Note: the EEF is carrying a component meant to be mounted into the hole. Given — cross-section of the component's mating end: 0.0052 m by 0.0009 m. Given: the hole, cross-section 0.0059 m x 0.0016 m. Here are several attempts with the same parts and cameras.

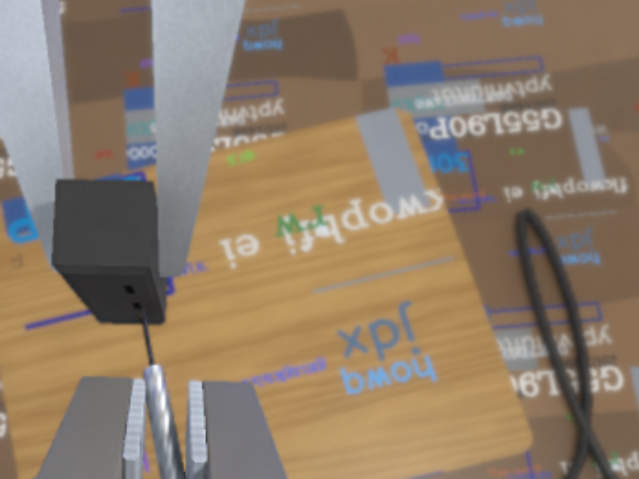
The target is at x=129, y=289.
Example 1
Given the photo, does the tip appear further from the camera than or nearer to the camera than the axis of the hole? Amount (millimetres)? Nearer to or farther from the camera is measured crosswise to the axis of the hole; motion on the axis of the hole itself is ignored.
further, 0.6 mm

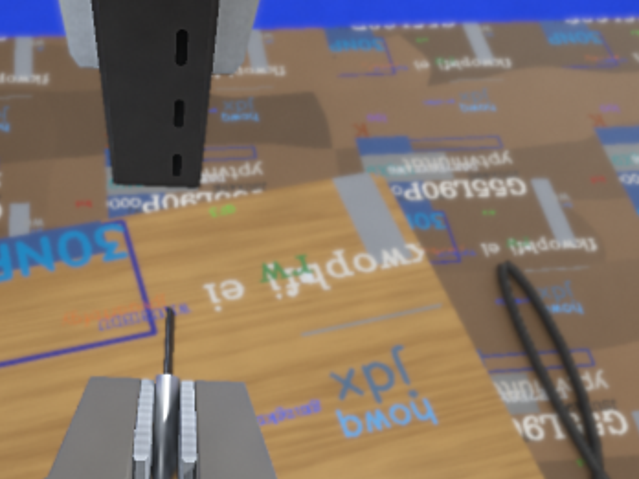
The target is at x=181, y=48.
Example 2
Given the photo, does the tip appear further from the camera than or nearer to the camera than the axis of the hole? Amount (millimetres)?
further, 31.8 mm
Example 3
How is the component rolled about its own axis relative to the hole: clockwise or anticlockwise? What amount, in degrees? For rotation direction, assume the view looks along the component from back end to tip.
anticlockwise, 11°
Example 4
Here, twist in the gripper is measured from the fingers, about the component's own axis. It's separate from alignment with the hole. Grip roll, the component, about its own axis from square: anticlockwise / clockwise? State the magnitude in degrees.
anticlockwise, 11°

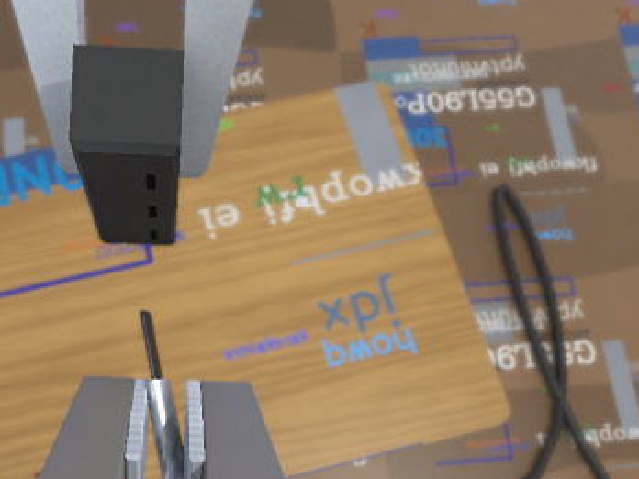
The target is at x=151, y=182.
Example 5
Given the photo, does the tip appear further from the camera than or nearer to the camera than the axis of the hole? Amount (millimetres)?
further, 6.3 mm

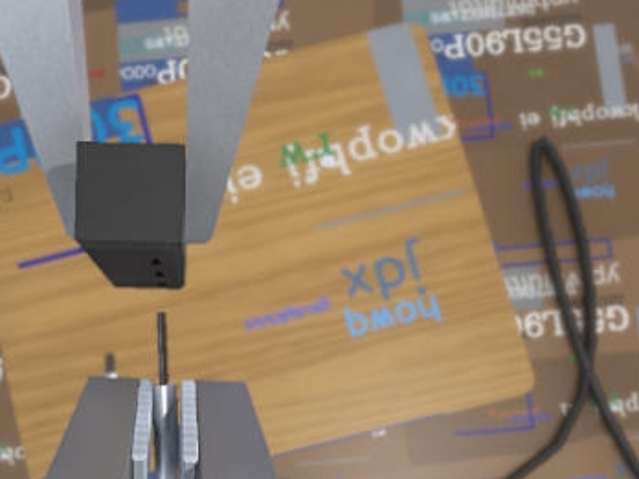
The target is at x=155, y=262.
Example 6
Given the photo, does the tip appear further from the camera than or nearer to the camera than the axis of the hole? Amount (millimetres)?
nearer, 1.2 mm
